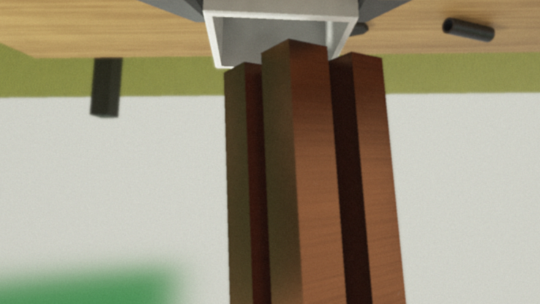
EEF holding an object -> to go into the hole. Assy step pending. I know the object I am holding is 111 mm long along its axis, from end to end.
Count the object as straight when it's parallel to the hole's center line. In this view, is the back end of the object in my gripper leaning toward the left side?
No
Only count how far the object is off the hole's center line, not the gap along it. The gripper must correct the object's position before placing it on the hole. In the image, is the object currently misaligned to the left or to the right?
To the right
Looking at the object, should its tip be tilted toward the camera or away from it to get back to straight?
away
